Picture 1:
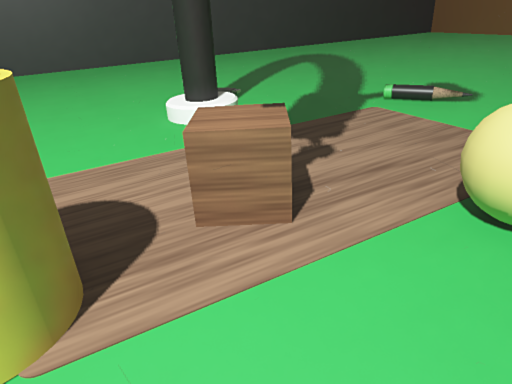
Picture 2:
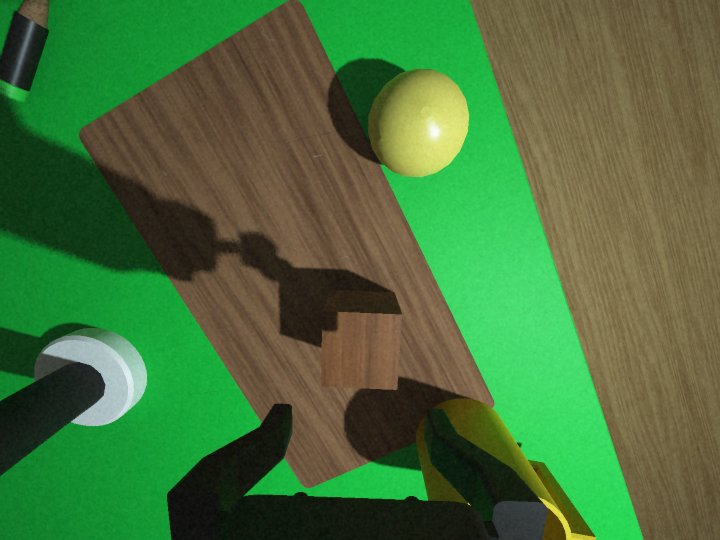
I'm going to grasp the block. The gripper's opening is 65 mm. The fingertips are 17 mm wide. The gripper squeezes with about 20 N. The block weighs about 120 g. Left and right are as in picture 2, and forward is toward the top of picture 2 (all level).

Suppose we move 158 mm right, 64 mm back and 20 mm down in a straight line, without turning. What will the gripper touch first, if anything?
Nothing
